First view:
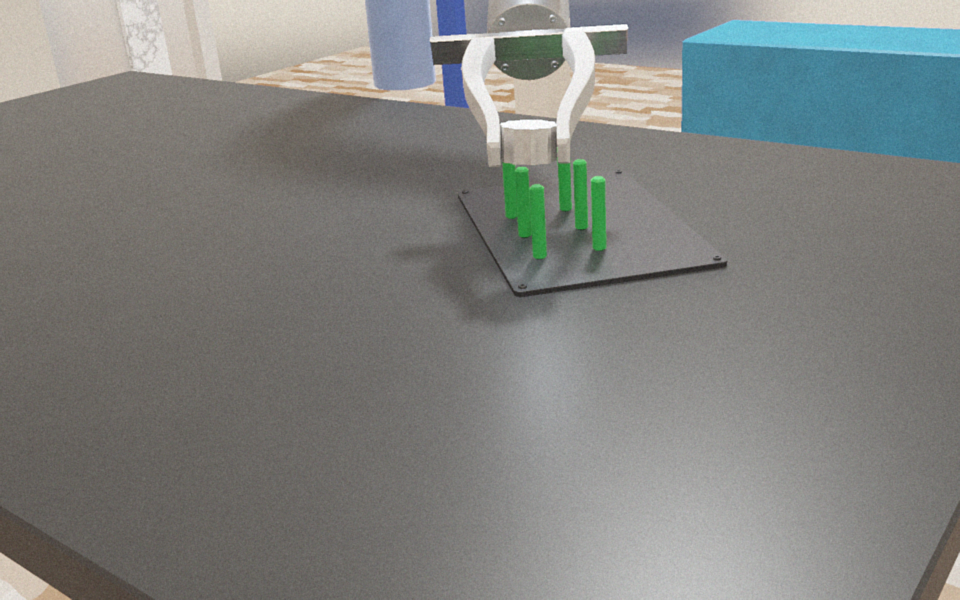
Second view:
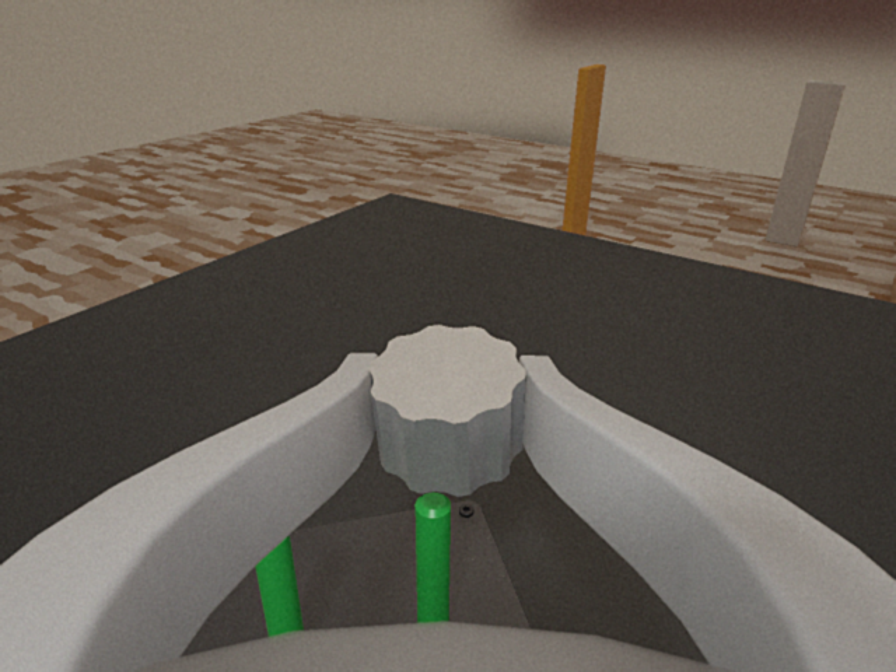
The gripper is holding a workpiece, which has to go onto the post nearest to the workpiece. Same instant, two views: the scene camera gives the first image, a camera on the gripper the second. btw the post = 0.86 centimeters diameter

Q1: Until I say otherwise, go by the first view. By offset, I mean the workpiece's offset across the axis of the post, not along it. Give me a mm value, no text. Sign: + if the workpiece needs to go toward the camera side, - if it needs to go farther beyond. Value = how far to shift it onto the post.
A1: -1.7
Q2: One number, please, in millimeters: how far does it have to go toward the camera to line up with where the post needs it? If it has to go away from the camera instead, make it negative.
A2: -1.7 mm
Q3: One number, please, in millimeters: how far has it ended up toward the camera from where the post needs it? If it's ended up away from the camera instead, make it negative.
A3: +1.7 mm
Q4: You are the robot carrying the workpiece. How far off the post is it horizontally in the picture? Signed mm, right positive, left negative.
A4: -3.8 mm
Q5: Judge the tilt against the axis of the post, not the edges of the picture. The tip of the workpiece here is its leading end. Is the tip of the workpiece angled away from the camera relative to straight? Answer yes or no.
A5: no
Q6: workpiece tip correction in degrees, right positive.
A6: 3
